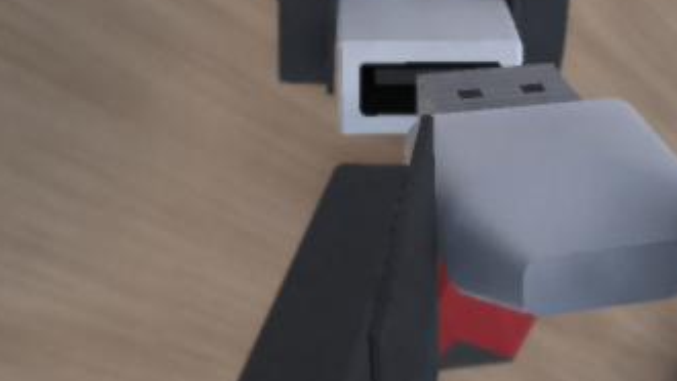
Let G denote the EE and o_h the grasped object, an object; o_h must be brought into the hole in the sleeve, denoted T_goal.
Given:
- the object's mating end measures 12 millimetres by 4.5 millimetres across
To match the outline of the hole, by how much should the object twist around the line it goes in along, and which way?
Clockwise, 2°.
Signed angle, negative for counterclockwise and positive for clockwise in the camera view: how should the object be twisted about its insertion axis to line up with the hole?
2°
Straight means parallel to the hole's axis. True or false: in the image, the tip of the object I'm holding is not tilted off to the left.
False
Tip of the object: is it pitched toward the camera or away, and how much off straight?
Toward, 2°
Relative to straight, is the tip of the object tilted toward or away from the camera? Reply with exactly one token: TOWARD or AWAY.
TOWARD
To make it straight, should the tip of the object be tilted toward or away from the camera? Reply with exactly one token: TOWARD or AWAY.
AWAY
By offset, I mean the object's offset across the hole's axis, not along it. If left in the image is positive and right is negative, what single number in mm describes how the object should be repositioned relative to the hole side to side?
+4.6 mm
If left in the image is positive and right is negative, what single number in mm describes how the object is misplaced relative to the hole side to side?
-4.6 mm
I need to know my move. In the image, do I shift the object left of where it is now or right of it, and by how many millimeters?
Left of it, 4.6 mm
